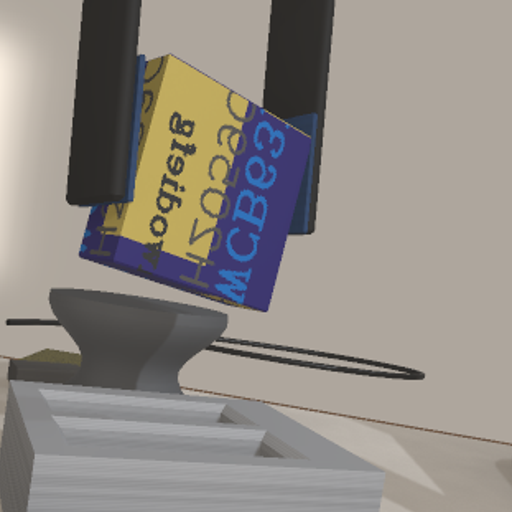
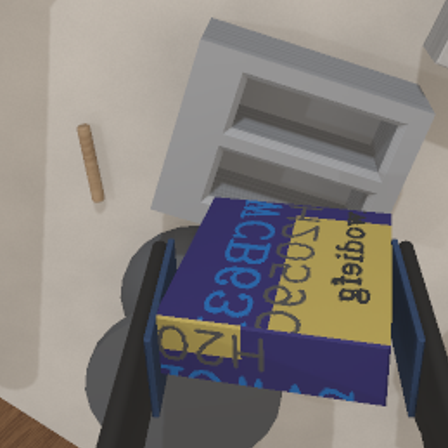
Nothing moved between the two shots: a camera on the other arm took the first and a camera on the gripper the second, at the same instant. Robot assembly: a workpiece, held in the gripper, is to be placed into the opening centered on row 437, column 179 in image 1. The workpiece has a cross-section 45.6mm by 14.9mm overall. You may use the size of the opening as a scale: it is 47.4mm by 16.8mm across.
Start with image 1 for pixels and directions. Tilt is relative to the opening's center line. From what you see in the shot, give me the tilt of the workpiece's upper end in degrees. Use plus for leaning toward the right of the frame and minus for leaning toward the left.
6°
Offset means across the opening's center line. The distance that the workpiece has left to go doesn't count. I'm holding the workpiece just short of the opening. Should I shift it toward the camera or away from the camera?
I should shift it toward the camera.
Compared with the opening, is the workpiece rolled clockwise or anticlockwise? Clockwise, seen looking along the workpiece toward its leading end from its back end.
anticlockwise
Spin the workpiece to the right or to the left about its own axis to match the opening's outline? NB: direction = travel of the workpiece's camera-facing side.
left
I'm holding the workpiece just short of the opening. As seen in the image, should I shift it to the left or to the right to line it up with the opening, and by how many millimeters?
To the right, 5.4 mm
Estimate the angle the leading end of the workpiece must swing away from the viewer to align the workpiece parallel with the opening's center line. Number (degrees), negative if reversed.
6
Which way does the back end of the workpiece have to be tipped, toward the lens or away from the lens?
Toward the lens
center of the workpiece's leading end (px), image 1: (177, 286)
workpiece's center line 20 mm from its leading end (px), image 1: (199, 202)
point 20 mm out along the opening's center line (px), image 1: (193, 343)
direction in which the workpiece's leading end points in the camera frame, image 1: [-0.26, 0.96, -0.05]
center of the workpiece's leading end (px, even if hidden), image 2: (301, 229)
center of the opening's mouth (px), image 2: (314, 129)
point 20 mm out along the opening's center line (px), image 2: (317, 160)
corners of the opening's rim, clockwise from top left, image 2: (247, 80), (399, 128), (378, 175), (230, 130)
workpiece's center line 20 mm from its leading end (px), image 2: (288, 279)
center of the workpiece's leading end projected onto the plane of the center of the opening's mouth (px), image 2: (299, 171)
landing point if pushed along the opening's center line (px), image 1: (157, 418)
